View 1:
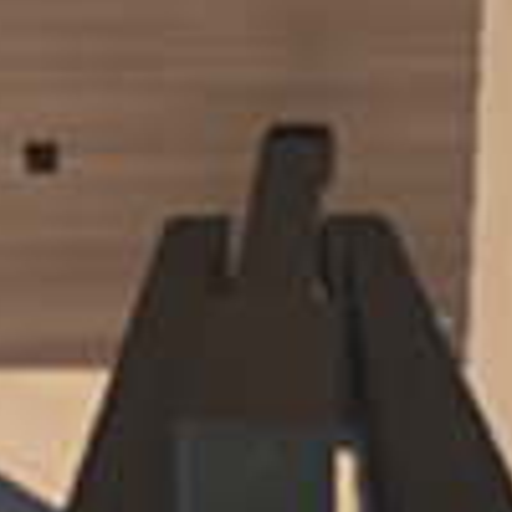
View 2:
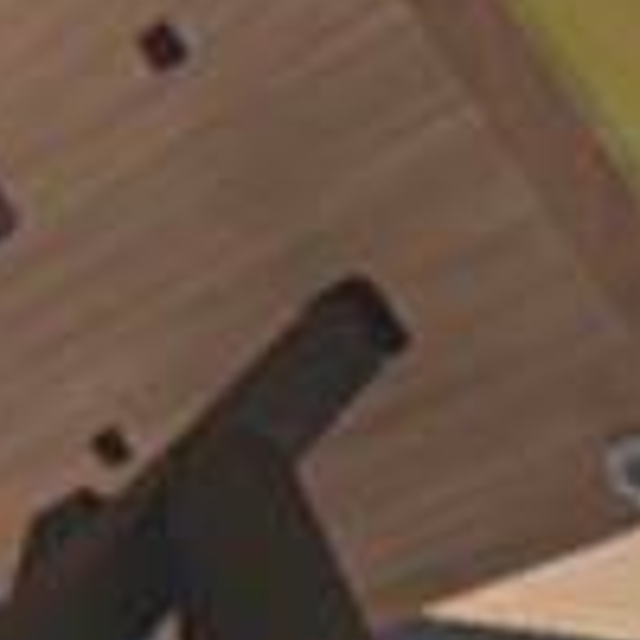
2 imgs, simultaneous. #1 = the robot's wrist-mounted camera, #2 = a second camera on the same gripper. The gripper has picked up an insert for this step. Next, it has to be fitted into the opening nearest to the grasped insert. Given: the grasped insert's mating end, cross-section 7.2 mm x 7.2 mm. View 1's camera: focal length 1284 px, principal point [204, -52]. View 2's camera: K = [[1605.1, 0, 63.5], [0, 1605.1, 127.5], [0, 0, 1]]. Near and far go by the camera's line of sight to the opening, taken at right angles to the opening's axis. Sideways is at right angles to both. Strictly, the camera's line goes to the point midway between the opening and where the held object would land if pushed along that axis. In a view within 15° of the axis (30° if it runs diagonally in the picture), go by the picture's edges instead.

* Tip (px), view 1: [290, 168]
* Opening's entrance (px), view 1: [299, 157]
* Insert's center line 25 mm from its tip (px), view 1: [281, 249]
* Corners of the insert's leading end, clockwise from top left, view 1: [258, 137], [322, 138], [321, 199], [258, 197]
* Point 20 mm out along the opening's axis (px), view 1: [315, 226]
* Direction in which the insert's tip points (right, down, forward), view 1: [0.10, -0.14, 0.99]
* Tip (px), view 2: [333, 348]
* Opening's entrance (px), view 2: [353, 326]
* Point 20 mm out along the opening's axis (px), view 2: [282, 434]
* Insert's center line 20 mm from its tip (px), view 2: [229, 459]
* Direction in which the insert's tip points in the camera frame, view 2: [0.53, -0.32, 0.78]
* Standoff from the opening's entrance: 3.1 mm
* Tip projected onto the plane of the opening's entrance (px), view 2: [343, 333]
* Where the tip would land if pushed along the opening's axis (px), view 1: [288, 158]
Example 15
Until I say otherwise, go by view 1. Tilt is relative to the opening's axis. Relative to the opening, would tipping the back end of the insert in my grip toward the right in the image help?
Yes
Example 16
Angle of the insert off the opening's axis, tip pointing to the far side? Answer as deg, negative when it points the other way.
+4
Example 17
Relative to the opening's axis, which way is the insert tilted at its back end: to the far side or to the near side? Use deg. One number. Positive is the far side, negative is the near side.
-4
